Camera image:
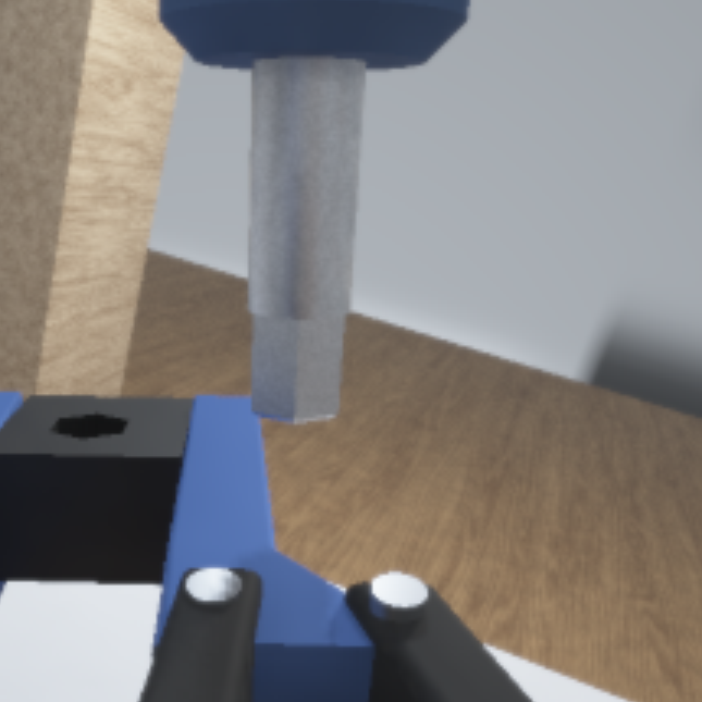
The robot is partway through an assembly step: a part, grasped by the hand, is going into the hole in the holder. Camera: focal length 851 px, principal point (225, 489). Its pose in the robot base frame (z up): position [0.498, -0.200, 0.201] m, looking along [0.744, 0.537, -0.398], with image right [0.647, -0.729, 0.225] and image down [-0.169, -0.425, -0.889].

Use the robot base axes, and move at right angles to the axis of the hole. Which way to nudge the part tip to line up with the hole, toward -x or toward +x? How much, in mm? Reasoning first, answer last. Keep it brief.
Move to the right ≈ -22.3 mm, along [0.68, -0.70, 0.21]
Move further from the camera ≈ 19.1 mm, along [0.72, 0.69, -0.05]
x: -22.3 × 0.68 + 19.1 × 0.72 = -1.4 mm
Answer: -x, 1.4 mm

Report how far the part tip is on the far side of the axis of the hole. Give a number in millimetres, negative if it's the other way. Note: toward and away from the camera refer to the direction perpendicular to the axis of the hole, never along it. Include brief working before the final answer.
Tip at (294, 411), hole at (90, 425)
Gap along the axis ≈ 7.6 mm
Pushed straight in, it lands at (291, 481)
Its miss has a component of 56.8 px nearer to the camera
Scale that way ≈ 2.97 px/mm
Offset = 56.8 / 2.97 = 19.1 mm
Answer: -19.1

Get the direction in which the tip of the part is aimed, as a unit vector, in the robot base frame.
[0.12, -0.18, -0.98]

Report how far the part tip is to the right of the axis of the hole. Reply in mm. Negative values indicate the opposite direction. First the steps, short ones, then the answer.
Tip at (294, 411), hole at (90, 425)
Gap along the axis ≈ 7.6 mm
Pushed straight in, it lands at (291, 481)
Its miss has a component of 199.0 px to the right
Scale that way ≈ 8.9 px/mm
Offset = 199.0 / 8.9 = 22.4 mm
Answer: 22.4

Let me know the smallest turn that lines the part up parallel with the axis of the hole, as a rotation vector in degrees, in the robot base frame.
[0, 0, 0]

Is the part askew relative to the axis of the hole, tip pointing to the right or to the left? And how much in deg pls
0°

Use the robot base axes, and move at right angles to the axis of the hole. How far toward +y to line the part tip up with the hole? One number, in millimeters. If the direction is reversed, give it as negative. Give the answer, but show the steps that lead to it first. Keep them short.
Move to the right ≈ -22.3 mm, along [0.68, -0.70, 0.21]
Move further from the camera ≈ 19.1 mm, along [0.72, 0.69, -0.05]
y: -22.3 × -0.7 + 19.1 × 0.69 = 28.8 mm
Answer: 28.8
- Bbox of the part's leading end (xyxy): [256, 399, 331, 423]
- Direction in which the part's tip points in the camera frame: [-0.01, 0.93, 0.38]
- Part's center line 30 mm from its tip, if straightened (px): (308, 76)
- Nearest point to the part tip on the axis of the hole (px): (87, 365)
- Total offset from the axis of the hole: 29.4 mm
